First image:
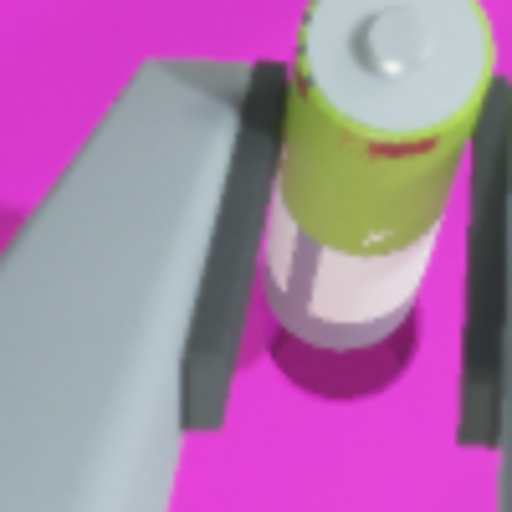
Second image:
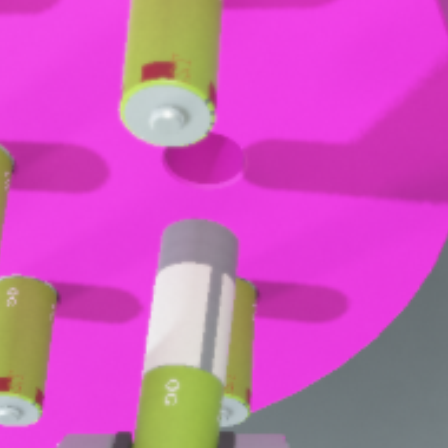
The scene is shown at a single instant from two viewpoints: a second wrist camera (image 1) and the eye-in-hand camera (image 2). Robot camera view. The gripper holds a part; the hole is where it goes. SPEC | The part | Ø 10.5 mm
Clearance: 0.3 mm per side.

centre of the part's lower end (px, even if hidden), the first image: (339,275)
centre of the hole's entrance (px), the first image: (339,322)
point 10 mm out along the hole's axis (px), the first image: (341,288)
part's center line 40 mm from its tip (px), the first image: (389,72)
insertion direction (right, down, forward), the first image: [-0.08, 0.29, 0.95]
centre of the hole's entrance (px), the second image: (204,161)
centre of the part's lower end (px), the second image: (201,240)
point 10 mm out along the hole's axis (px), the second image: (201,219)
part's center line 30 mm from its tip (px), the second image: (176,439)
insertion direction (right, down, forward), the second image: [0.04, -0.89, 0.45]
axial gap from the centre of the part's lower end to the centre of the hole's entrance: 13 mm
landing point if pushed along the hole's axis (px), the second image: (206,161)
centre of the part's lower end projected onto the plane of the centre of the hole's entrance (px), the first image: (337,322)
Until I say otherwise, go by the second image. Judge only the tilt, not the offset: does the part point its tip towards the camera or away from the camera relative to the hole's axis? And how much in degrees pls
towards, 2°
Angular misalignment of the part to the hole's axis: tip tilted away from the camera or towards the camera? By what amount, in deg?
towards, 2°
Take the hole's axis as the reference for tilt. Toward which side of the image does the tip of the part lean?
Right
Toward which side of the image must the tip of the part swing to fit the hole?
Left
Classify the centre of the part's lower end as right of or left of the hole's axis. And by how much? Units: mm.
0 mm
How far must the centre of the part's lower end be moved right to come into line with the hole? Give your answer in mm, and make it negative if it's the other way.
0
